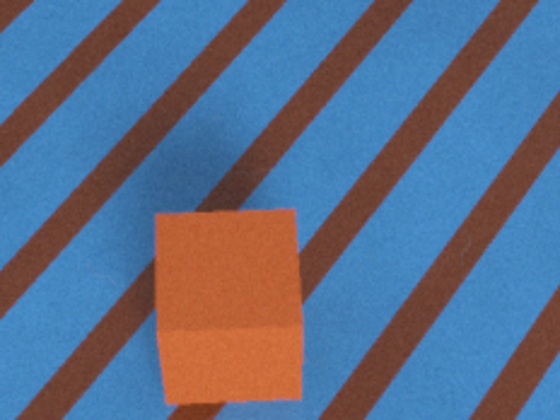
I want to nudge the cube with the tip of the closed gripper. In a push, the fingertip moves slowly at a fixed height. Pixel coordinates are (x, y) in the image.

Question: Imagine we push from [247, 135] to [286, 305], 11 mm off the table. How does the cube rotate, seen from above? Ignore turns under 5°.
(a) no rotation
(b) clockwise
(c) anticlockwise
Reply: b
